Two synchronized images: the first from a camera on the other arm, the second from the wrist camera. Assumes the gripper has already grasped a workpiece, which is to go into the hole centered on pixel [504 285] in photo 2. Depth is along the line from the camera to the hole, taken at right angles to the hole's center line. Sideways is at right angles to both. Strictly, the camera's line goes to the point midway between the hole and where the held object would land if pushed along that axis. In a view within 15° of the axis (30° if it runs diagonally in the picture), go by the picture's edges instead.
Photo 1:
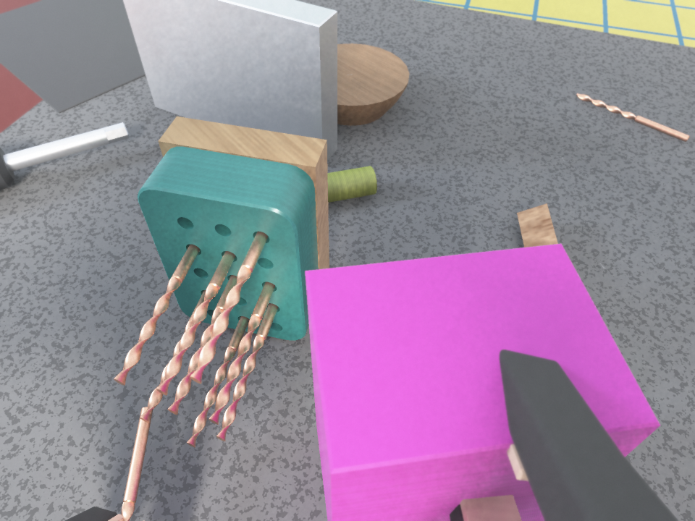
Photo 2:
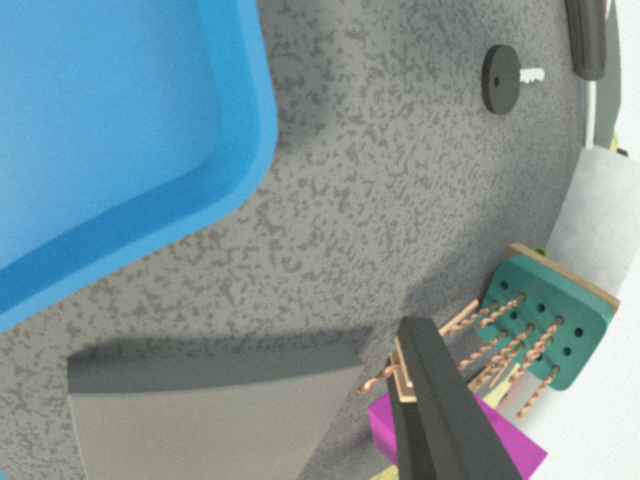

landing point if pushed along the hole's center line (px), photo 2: [512, 280]
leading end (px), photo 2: [475, 301]
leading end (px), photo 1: [147, 408]
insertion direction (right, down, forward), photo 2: [0.83, -0.12, 0.55]
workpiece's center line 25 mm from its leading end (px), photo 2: [437, 334]
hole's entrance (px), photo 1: [213, 313]
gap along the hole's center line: 40.6 mm
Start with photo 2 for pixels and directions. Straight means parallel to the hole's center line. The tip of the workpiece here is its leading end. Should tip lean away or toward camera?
away
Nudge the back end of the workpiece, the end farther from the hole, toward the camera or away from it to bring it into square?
Toward the camera
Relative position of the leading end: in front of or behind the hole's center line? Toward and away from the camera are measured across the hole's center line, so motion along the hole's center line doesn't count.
in front
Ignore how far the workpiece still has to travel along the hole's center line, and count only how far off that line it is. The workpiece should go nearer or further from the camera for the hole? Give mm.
Further, 6.0 mm.
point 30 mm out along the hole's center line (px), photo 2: [476, 300]
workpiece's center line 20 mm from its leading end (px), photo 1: [134, 473]
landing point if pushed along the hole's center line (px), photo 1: [199, 305]
